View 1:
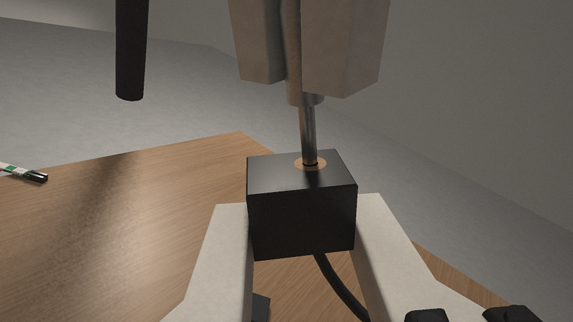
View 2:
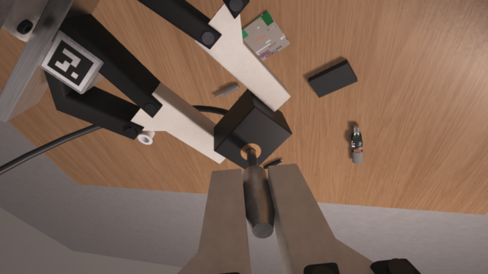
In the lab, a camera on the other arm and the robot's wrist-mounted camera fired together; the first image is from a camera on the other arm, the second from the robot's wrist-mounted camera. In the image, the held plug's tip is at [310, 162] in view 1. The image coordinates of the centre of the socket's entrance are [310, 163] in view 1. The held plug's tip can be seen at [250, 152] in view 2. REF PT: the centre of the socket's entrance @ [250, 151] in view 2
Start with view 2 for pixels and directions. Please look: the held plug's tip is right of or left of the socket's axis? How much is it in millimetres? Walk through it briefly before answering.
Tip at [250, 152], socket at [250, 151]
Gap along the axis ≈ 0.3 mm
Pushed straight in, it lands at [250, 151]
Its miss has a component of 0.0 px left
Scale that way ≈ 2.36 px/mm
Offset = 0.0 / 2.36 = 0.0 mm
So: 0.0 mm
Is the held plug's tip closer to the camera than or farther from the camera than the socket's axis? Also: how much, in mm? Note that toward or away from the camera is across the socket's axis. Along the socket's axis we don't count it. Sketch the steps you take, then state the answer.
View 2: tip at [250, 152], socket at [250, 151]
View 1: tip at [310, 162], socket at [310, 163]
Let g be the gap along the axis, d the offset away from view 2's camera, and s the offset to the right in view 2
s ≈ 0.0 mm
In view 2 it looks 0.1 mm out along the axis: 0.59 g + 0.81 d = 0.1
In view 1 it looks 0.2 mm out along the axis: 0.89 g + 0.4 d + 0.23 s = 0.2
Solving: g = 0.3 mm, d = -0.1 mm
So: 0.1 mm closer
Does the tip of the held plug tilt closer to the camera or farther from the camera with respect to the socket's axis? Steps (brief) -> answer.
If it were straight, the held plug would be seen about 36° from end-on
It's seen about 29° from end-on
Its back end leans 36 - 29 = 7° closer to the camera, so its tip points farther from the camera
So: farther
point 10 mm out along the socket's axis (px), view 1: [309, 128]
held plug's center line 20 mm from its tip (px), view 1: [305, 91]
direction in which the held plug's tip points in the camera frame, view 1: [0.10, 0.83, 0.55]
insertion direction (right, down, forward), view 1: [0.05, 0.89, 0.45]
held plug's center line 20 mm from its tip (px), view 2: [254, 179]
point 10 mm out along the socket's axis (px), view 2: [253, 166]
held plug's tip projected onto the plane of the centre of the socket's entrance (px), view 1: [310, 163]
